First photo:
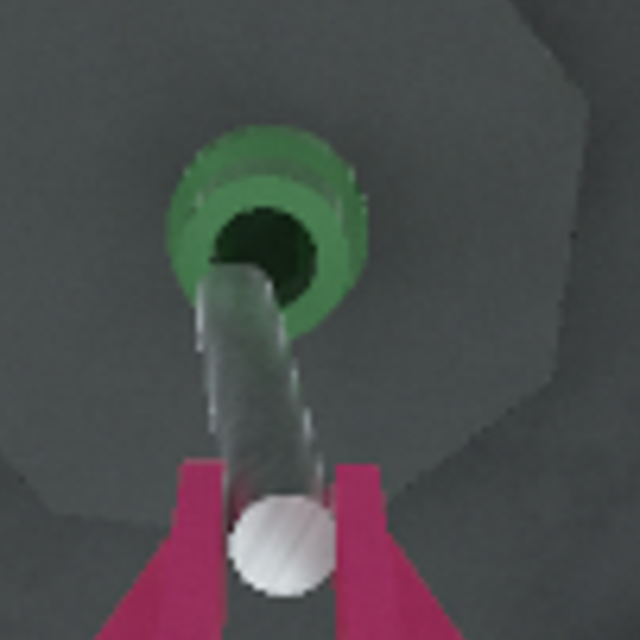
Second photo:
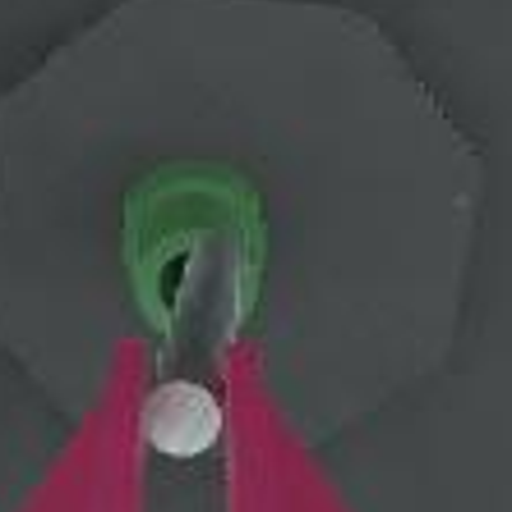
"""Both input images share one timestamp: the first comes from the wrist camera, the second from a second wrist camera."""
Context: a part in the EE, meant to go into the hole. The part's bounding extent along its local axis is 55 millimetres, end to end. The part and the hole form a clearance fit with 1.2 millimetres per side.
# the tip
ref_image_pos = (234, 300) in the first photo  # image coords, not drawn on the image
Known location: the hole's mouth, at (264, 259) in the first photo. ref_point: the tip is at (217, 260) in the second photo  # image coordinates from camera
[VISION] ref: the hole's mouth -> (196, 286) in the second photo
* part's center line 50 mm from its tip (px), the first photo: (279, 513)
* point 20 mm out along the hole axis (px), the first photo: (258, 303)
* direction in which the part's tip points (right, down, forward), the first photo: [-0.02, -0.44, 0.90]
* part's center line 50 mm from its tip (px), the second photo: (185, 398)
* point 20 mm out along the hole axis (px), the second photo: (200, 351)
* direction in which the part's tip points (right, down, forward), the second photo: [0.14, -0.39, 0.91]
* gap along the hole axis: 0.6 mm
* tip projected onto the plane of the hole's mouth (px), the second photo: (217, 259)
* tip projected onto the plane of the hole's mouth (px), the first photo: (235, 299)
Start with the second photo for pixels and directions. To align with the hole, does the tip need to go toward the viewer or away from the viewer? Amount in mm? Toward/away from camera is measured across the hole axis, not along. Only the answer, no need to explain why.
away, 3.4 mm
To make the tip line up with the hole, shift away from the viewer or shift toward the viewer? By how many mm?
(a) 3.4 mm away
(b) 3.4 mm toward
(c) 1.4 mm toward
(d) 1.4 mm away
a
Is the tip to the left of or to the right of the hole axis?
right
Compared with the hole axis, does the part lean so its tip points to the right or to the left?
right
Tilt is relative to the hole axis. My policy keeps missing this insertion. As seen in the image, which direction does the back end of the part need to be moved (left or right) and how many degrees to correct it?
Right, 5 degrees
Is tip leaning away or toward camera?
away
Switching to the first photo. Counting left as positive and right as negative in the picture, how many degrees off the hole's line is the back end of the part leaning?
-6°
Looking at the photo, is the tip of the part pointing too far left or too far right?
It's pointing too far left.
